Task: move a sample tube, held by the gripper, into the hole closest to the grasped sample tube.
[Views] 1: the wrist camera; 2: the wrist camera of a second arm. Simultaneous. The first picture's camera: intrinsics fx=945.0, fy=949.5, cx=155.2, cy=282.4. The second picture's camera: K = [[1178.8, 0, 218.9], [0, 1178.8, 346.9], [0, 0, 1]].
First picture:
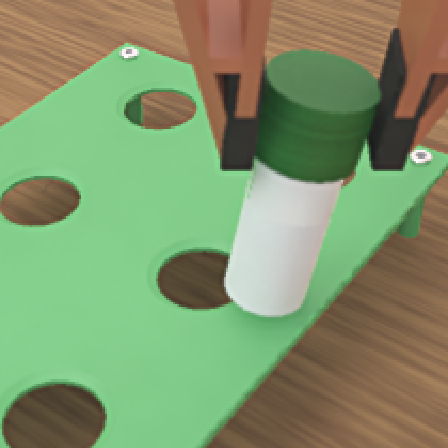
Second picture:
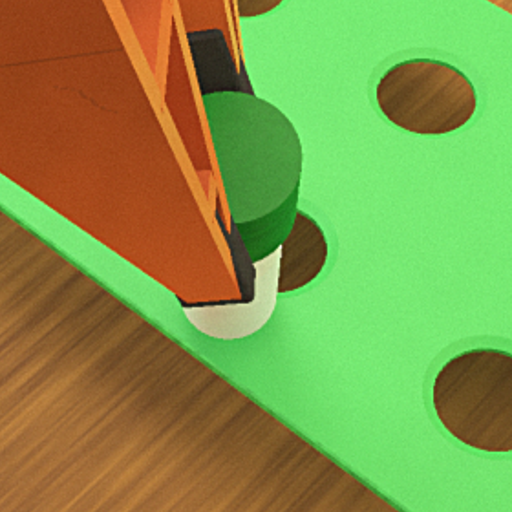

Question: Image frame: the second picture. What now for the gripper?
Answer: Tilt the sample tube's back end 10° away from the viewer, pivoting on its tip. Shift the sample tube 6.9 mm to the right and 11.4 mm away from the viewer. Then push it straight in.

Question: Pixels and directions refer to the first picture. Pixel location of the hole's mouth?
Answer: (201, 273)

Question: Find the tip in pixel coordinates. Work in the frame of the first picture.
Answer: (263, 291)

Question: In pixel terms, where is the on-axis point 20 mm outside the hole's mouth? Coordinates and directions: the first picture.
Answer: (200, 191)

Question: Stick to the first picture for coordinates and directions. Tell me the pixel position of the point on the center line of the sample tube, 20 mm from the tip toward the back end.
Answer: (287, 207)

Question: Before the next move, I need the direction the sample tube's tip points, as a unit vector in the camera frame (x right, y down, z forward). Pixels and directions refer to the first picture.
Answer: [-0.13, 0.72, 0.68]

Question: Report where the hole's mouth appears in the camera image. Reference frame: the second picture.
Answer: (273, 243)

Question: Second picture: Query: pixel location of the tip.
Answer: (228, 296)

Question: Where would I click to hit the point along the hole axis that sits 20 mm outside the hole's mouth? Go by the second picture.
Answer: (278, 167)

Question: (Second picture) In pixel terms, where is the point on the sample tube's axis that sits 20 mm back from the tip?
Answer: (228, 243)

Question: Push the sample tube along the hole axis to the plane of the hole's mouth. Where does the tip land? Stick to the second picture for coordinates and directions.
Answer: (228, 300)

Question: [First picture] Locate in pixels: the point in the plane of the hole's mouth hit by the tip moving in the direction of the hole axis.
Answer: (263, 296)

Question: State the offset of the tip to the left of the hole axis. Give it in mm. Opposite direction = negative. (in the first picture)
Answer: -11.8

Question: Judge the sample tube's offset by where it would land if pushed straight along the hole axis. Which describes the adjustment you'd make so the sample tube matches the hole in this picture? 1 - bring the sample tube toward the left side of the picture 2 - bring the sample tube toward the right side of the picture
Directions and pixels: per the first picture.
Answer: 1

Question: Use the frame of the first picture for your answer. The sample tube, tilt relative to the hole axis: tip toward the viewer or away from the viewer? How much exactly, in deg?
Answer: 1° toward
